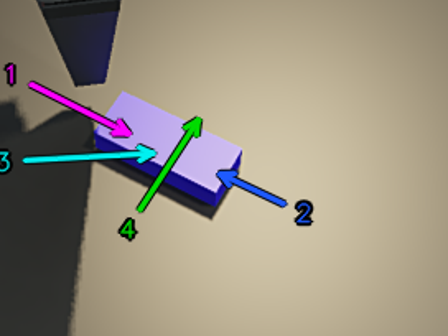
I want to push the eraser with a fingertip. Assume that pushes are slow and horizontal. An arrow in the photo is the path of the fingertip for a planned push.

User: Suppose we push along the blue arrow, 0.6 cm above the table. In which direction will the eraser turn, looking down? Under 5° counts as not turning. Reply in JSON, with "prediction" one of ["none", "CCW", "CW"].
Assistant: {"prediction": "none"}
